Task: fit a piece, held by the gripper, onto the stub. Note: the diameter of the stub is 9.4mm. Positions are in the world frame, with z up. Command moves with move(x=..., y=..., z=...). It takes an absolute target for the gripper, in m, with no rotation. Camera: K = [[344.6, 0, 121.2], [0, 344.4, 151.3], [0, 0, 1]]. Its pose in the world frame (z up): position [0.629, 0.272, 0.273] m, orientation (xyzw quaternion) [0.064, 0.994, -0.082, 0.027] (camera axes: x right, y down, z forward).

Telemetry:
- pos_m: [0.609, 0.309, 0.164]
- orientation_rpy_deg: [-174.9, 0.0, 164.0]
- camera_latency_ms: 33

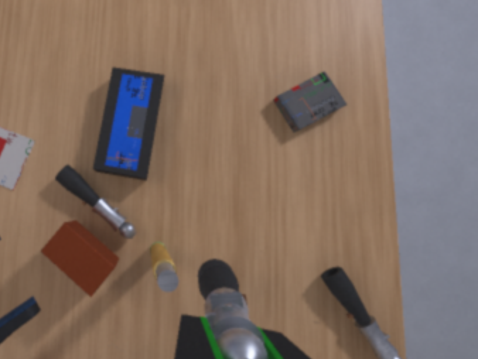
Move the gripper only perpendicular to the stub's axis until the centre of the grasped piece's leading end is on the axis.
move(x=0.630, y=0.309, z=0.164)
